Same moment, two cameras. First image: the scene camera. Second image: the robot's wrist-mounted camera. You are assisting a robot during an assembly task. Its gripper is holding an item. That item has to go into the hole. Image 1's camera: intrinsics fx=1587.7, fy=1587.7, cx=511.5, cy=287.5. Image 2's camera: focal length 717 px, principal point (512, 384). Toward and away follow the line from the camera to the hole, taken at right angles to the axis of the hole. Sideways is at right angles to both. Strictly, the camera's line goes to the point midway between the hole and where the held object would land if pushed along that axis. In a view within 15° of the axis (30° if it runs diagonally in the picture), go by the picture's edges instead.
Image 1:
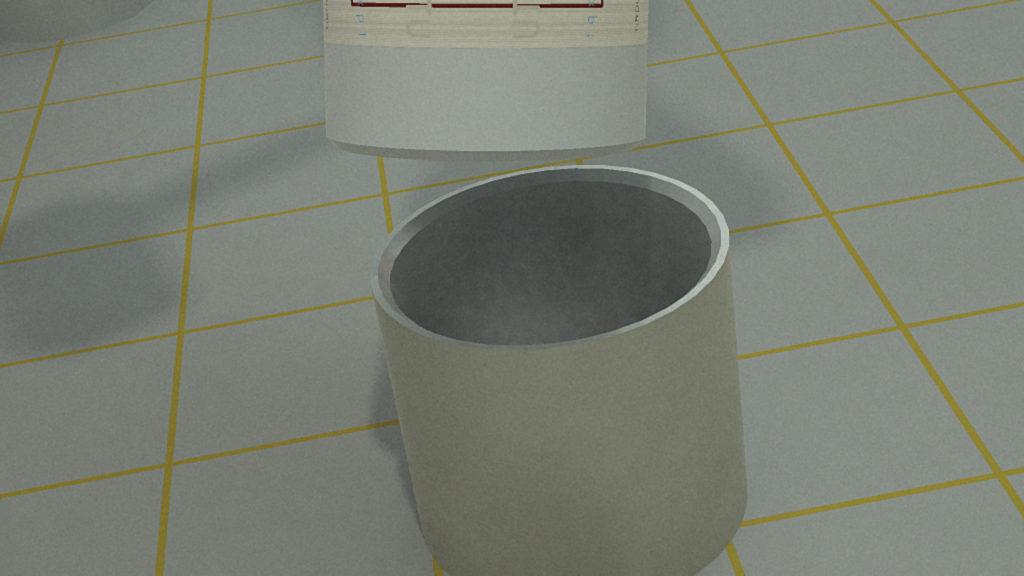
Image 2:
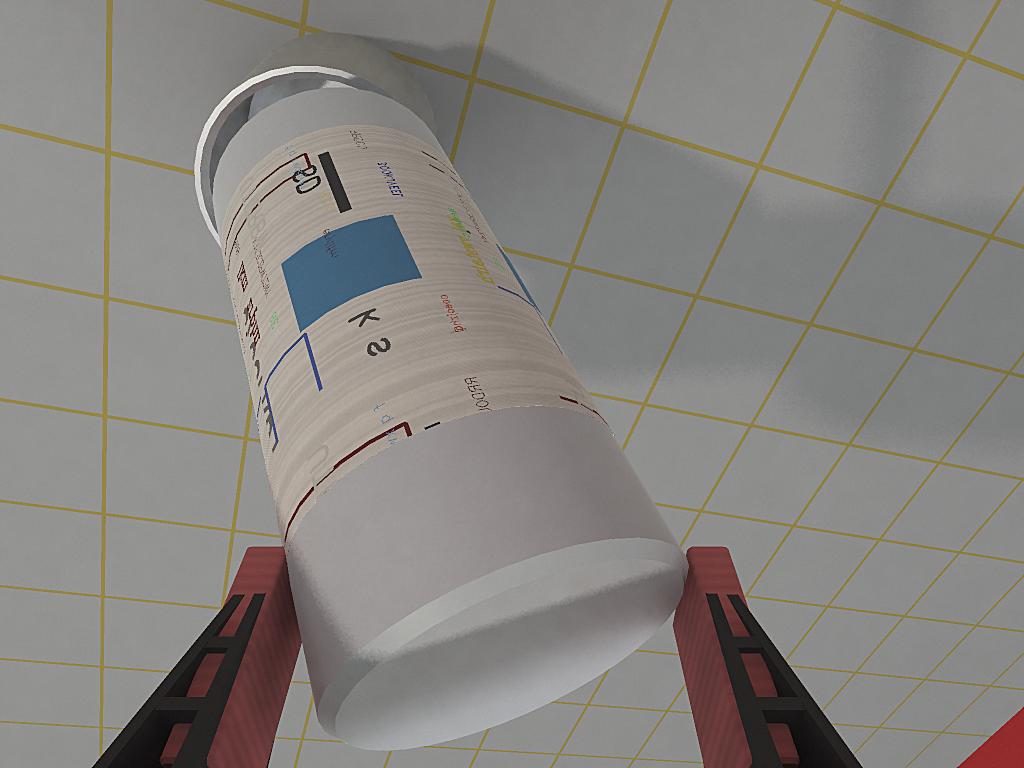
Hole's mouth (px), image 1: (548, 248)
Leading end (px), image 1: (485, 144)
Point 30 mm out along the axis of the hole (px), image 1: (528, 109)
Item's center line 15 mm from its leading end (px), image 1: (485, 65)
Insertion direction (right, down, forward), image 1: [0.13, 0.85, 0.51]
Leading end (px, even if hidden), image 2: (336, 196)
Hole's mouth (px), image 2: (322, 195)
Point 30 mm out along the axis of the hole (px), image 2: (310, 234)
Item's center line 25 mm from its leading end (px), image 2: (358, 254)
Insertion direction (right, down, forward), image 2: [-0.11, -0.55, 0.83]
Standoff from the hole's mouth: 22.2 mm
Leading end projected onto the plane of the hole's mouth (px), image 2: (342, 171)
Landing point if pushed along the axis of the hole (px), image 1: (501, 246)

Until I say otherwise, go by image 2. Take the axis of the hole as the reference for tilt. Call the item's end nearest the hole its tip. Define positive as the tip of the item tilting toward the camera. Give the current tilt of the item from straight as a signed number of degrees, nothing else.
8

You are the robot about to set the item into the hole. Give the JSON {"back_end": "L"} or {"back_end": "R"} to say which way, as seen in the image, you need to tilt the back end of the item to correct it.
{"back_end": "L"}

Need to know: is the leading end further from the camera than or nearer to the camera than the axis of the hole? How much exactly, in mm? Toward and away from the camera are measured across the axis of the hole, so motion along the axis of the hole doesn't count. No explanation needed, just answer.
9.0 mm nearer

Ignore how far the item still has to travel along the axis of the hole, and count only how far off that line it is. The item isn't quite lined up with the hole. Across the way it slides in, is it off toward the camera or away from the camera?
toward
